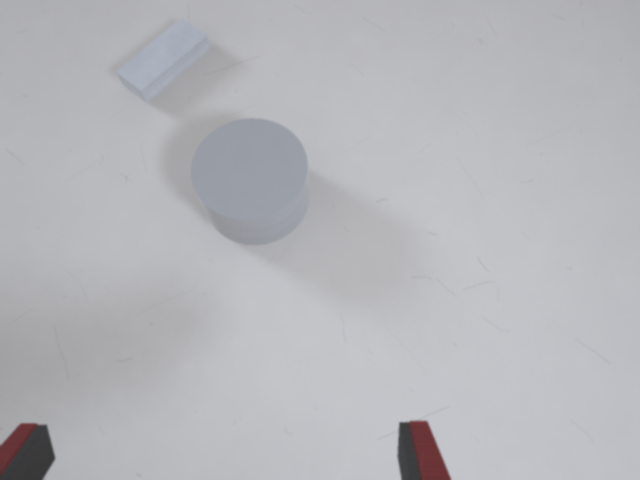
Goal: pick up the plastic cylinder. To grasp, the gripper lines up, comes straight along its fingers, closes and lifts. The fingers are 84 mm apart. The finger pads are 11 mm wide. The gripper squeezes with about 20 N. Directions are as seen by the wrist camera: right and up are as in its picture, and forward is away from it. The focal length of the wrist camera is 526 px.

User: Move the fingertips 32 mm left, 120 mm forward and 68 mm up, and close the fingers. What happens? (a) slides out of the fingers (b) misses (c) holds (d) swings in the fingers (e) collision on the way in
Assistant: e
